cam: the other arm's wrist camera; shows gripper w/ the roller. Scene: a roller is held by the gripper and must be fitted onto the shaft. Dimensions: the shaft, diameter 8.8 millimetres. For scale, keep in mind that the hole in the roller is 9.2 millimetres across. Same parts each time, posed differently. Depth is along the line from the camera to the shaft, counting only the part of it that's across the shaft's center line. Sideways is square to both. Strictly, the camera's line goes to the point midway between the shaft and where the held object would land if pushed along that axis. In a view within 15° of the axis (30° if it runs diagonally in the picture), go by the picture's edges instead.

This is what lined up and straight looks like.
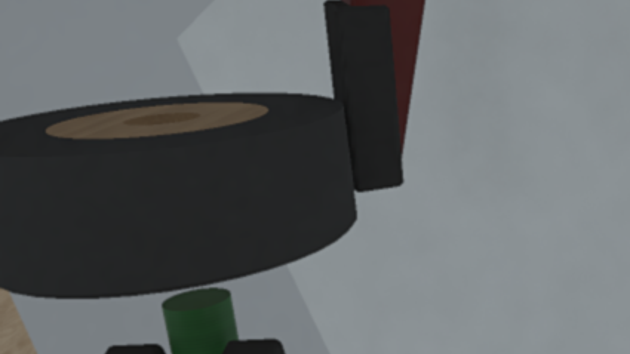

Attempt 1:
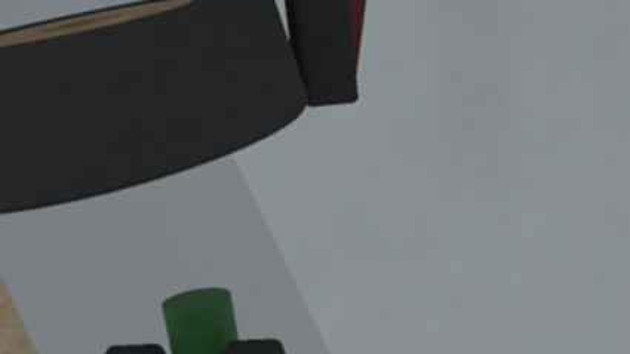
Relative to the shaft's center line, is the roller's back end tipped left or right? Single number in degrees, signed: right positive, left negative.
-10
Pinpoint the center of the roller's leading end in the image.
(135, 148)
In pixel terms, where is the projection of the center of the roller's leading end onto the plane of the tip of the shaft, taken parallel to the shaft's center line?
(165, 300)
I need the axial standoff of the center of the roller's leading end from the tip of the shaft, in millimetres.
21.9 mm

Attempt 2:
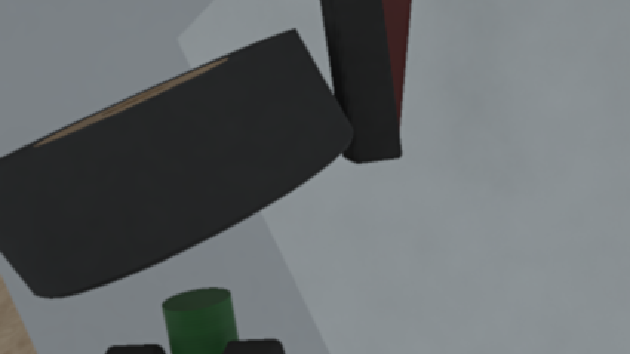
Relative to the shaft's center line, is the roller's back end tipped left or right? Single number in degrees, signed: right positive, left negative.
-21
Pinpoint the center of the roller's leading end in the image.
(206, 207)
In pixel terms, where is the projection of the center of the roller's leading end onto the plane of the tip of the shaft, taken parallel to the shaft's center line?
(221, 289)
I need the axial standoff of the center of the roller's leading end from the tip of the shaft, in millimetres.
12.3 mm

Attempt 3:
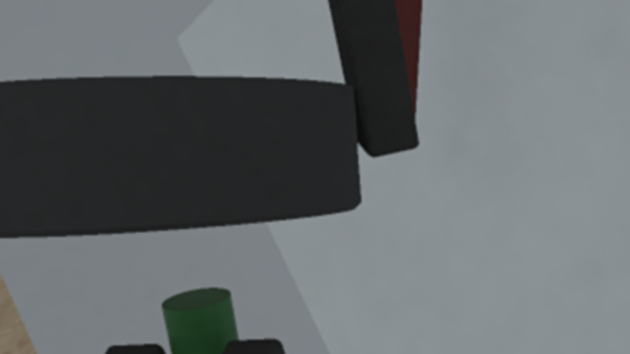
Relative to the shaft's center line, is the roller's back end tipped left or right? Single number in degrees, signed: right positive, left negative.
5
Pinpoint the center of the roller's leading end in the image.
(181, 219)
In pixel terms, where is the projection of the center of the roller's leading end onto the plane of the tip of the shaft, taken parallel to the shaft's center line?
(198, 308)
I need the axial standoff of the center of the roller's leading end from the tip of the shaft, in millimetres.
12.9 mm

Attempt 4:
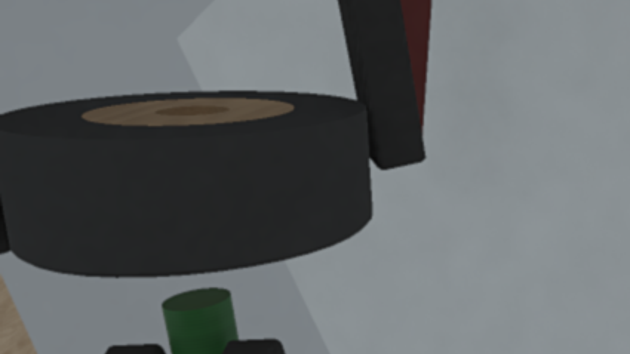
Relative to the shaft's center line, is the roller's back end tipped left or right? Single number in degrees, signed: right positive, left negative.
3
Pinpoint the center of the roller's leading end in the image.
(206, 228)
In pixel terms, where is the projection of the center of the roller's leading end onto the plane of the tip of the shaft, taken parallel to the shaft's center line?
(217, 287)
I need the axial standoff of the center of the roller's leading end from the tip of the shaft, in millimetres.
9.0 mm
